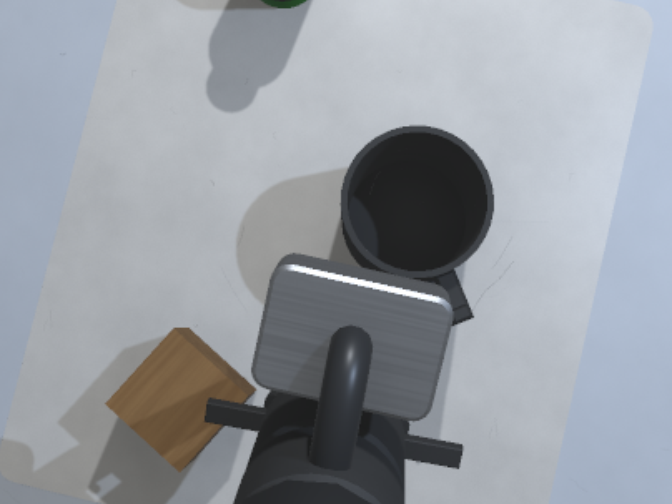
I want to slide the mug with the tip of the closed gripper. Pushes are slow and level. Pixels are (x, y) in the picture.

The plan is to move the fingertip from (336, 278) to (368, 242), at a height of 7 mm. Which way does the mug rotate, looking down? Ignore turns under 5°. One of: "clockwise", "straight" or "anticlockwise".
clockwise
